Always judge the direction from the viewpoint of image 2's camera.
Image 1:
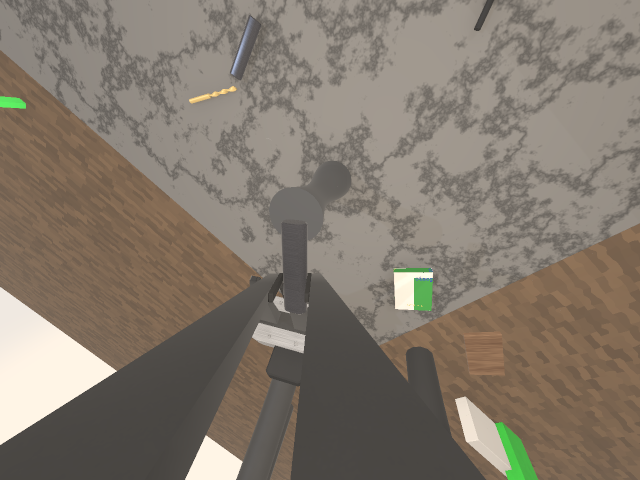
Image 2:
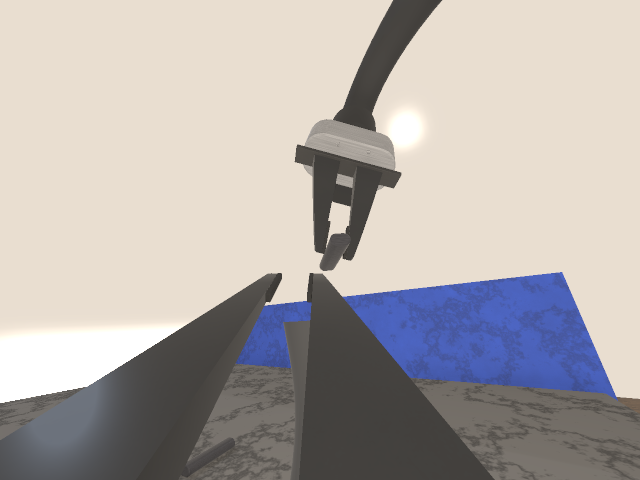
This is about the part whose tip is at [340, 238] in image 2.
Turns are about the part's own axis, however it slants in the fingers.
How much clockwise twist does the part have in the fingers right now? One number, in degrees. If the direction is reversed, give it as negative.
-19
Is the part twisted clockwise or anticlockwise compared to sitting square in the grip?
Anticlockwise
